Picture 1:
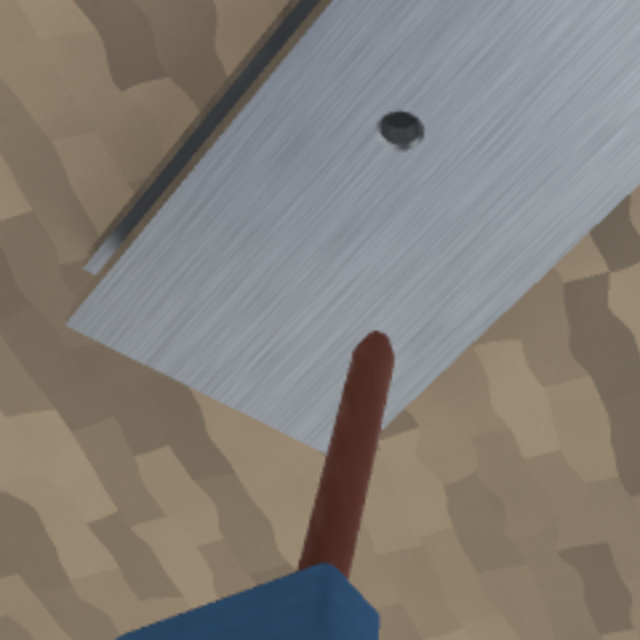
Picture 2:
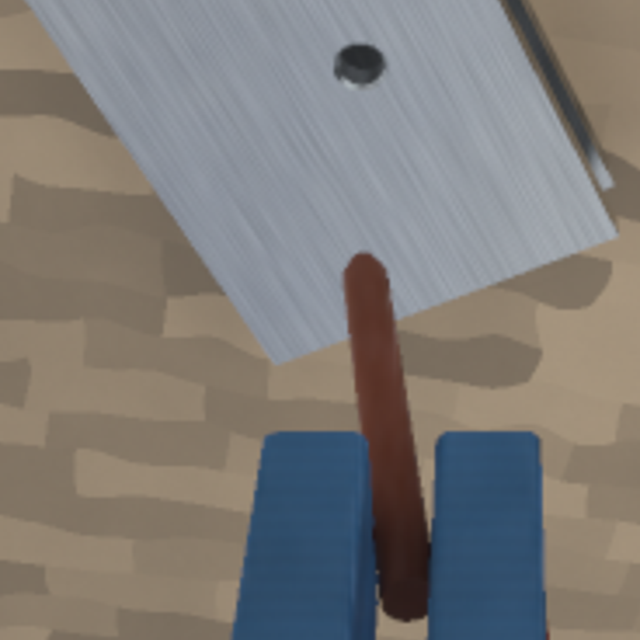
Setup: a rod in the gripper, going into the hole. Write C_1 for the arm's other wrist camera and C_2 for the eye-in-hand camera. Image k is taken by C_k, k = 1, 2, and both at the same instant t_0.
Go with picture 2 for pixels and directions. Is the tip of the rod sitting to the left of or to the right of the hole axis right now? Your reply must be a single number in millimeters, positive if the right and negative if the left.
3

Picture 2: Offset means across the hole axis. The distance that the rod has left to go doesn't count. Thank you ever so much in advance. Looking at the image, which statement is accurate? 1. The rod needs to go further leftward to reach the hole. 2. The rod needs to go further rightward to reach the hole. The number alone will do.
1

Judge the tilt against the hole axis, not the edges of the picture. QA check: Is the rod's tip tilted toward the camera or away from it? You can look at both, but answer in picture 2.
The tip is tilted 4° away from the camera.

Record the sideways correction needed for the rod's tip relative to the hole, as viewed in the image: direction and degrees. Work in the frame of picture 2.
Right, 7°

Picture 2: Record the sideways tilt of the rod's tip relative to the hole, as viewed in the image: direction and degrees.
Left, 7°

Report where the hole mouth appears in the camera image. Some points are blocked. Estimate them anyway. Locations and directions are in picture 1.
(399, 131)

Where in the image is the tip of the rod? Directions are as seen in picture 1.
(377, 341)

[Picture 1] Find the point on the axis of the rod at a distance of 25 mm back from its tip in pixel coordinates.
(335, 519)

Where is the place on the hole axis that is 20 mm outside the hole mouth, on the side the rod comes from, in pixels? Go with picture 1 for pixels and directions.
(395, 230)

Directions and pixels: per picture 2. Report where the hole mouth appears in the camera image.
(360, 67)

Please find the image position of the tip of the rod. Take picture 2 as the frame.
(363, 263)

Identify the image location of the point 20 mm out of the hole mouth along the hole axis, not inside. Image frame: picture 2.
(349, 154)

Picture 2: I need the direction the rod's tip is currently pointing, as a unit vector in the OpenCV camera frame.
[-0.15, -0.54, 0.83]

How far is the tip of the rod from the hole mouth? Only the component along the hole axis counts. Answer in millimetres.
41 mm

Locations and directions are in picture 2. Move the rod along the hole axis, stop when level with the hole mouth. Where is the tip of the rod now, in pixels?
(384, 67)

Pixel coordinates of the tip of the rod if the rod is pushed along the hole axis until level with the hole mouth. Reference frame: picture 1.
(389, 116)
